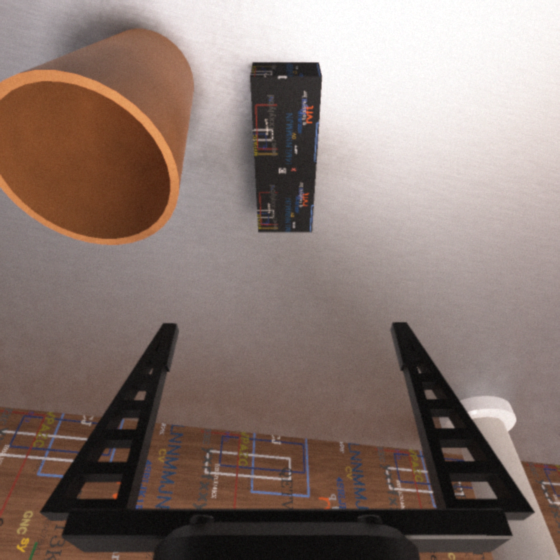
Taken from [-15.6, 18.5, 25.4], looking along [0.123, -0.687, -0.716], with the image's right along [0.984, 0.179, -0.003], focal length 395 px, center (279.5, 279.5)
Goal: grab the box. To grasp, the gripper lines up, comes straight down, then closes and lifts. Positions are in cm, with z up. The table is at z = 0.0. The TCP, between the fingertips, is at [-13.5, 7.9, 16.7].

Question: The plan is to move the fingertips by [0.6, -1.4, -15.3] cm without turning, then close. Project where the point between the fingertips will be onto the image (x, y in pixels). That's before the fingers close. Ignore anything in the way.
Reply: [288, 156]

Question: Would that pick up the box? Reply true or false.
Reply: true
